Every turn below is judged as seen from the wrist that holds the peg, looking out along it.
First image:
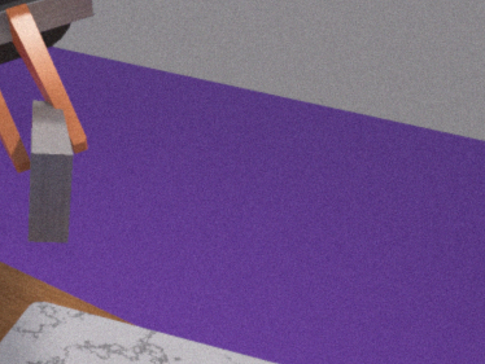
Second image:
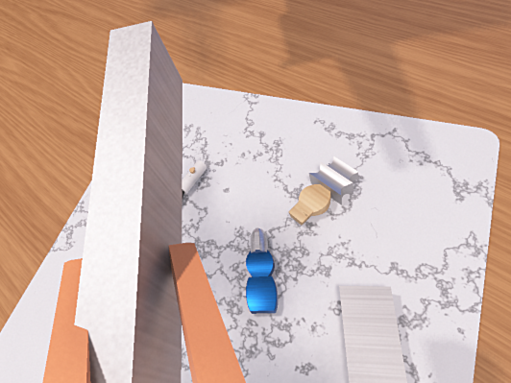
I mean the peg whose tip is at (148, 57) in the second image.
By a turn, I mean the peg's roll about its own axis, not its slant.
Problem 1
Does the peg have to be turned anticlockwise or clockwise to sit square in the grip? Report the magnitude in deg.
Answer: clockwise, 19.4°
